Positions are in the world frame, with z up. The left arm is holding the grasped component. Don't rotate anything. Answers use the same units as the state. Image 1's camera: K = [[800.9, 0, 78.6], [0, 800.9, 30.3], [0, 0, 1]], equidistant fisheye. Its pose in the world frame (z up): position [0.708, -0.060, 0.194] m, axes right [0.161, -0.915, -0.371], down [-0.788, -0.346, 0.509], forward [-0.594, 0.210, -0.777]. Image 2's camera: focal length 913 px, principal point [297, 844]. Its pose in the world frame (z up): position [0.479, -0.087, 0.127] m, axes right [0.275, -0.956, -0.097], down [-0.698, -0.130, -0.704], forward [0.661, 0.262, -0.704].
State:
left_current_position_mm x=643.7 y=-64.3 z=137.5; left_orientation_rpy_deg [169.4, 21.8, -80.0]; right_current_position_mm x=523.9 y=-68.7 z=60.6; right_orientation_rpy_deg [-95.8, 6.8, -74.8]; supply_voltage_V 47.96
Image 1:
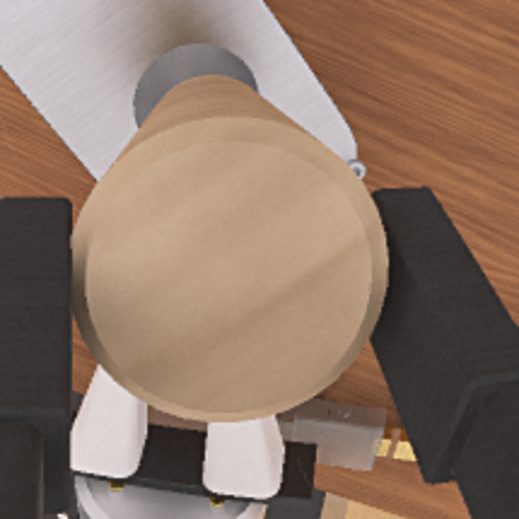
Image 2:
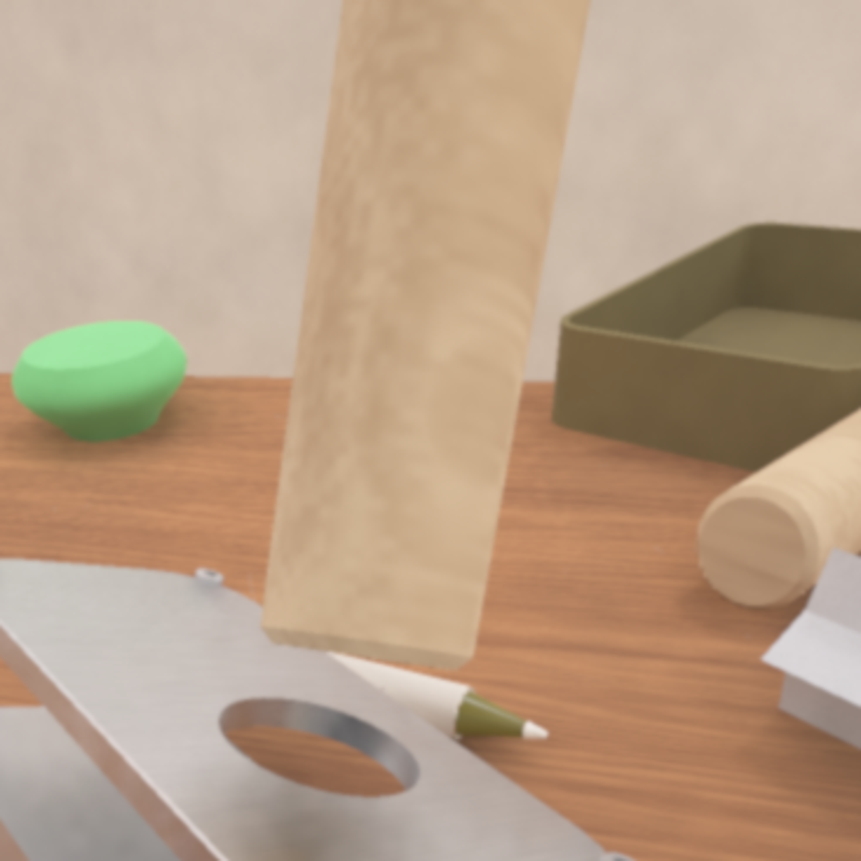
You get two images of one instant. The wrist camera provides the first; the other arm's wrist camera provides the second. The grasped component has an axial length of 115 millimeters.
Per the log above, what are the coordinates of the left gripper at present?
x=643.7 y=-64.3 z=137.5

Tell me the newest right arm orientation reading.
[-95.8, 6.8, -74.8]

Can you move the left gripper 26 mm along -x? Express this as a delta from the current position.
x=-26.0 y=0.0 z=0.0
